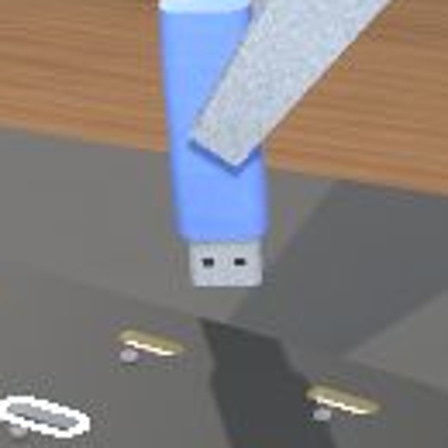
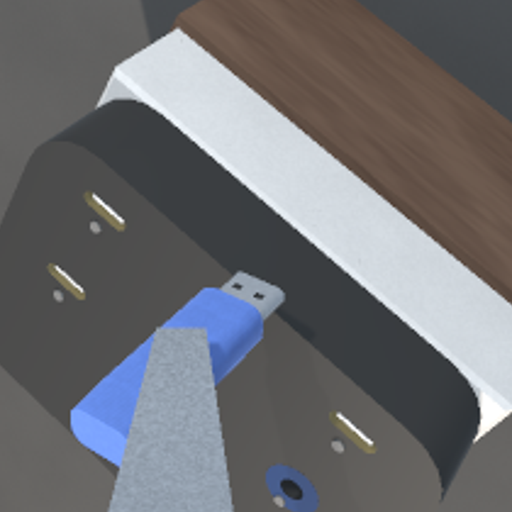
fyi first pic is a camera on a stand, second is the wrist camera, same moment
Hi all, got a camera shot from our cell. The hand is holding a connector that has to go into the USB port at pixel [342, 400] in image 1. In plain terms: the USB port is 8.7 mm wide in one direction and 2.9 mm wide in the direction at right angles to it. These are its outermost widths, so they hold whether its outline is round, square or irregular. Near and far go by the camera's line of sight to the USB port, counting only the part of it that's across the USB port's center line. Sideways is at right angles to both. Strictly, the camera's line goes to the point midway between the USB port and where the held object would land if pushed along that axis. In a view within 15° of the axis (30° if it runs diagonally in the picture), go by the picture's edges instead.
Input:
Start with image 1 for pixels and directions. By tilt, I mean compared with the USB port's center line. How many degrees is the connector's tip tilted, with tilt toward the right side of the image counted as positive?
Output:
4°
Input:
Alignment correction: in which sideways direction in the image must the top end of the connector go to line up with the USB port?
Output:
Right
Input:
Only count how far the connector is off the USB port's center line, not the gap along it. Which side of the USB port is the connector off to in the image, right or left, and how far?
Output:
Left, 13.0 mm
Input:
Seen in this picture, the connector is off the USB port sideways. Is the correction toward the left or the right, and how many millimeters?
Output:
Toward the right, 13.0 mm
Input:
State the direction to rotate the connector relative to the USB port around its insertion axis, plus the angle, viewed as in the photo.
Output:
clockwise, 28°
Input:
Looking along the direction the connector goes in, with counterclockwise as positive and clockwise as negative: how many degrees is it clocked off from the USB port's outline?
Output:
28°
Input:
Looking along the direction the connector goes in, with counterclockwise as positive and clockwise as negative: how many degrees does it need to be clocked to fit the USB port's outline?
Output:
-28°
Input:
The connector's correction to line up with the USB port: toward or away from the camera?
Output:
Toward
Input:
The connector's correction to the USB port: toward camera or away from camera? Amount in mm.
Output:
Toward camera, 24.1 mm.
